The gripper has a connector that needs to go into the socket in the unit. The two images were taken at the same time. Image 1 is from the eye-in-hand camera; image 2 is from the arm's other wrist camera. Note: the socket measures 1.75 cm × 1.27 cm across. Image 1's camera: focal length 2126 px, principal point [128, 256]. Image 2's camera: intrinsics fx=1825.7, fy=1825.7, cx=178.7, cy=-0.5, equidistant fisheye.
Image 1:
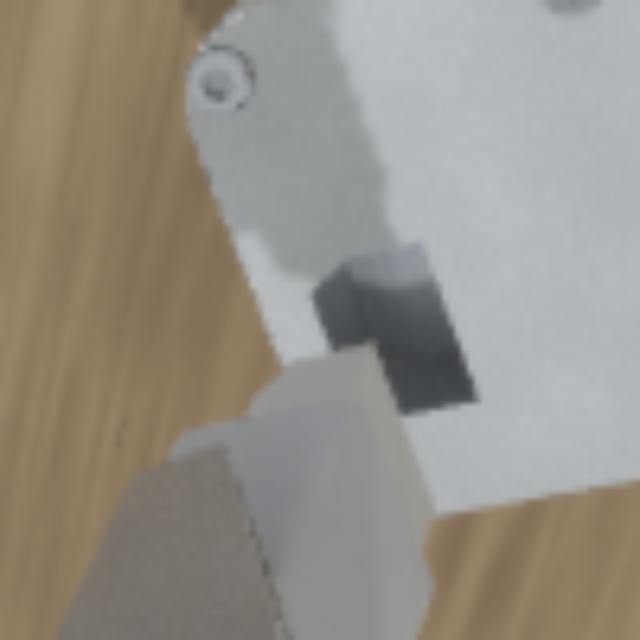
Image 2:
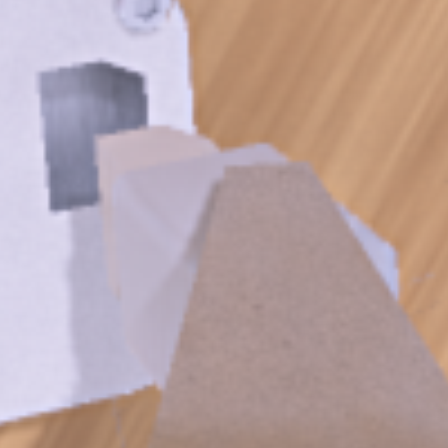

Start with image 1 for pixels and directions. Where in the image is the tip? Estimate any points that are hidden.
[341, 439]
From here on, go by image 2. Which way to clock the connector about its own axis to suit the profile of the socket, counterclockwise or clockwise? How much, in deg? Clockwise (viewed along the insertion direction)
0°
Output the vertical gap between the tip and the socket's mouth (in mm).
21.0 mm
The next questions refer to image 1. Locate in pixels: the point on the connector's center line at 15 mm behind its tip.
[299, 527]
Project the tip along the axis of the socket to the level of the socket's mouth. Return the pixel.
[391, 335]
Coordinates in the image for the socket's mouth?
[389, 335]
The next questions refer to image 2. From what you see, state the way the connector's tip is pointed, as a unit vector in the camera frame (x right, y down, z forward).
[-0.35, -0.26, 0.90]
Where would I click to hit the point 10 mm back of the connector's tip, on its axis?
[190, 236]
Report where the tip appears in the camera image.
[156, 200]
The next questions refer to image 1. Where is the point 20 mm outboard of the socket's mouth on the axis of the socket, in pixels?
[342, 434]
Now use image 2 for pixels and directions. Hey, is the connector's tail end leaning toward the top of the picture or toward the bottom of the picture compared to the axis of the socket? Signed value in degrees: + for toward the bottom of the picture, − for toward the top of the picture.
0
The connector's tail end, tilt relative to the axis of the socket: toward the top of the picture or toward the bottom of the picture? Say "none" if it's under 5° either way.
none
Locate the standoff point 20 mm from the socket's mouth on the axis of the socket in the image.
[154, 197]
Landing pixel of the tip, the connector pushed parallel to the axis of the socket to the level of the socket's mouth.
[95, 134]
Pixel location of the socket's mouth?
[96, 133]
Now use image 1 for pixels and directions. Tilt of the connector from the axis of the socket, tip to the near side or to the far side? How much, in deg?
0°
